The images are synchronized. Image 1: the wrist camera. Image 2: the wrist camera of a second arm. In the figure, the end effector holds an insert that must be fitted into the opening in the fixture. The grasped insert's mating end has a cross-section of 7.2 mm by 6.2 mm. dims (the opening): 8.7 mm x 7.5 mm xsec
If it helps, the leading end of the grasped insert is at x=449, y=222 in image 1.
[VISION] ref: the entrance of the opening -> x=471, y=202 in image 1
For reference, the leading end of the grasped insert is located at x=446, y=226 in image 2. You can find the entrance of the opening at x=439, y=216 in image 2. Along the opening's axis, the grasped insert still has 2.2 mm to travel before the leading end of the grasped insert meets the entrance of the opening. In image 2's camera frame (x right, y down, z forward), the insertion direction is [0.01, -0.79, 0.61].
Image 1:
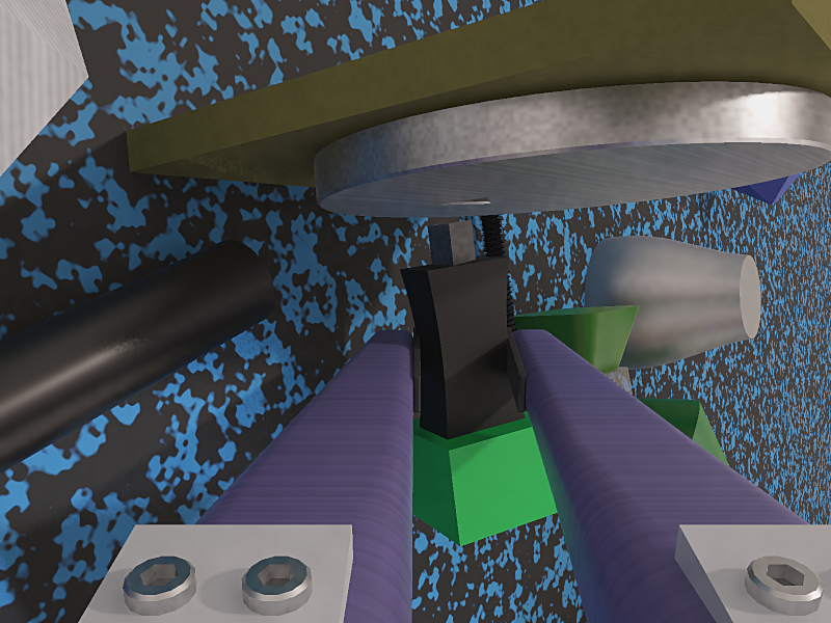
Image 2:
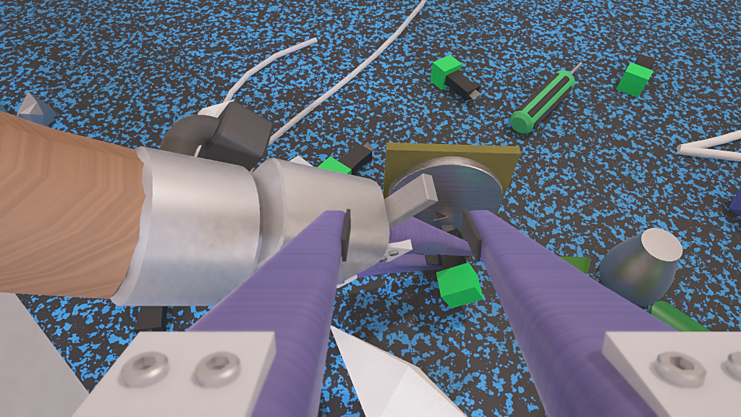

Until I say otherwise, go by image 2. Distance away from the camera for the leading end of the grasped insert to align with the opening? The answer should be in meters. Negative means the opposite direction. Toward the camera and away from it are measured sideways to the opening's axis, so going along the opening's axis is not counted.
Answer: -0.0087

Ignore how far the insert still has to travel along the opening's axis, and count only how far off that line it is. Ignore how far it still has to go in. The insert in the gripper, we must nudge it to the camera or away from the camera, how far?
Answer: To the camera, 8.7 mm.

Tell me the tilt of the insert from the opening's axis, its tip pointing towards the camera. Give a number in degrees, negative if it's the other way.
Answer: 3

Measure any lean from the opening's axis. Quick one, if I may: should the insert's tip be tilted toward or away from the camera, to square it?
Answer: Away

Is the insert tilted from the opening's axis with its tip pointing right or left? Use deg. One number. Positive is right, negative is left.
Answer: -6

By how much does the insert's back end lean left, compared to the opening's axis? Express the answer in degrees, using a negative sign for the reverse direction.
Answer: -6

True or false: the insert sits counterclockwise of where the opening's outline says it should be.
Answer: True.
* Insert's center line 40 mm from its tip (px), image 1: x=476, y=461
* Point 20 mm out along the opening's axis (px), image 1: x=480, y=336
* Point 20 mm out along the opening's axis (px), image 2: x=441, y=243
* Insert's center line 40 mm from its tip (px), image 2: x=459, y=284
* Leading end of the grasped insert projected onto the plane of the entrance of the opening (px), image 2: x=446, y=224
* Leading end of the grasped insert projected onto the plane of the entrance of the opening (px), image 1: x=448, y=209
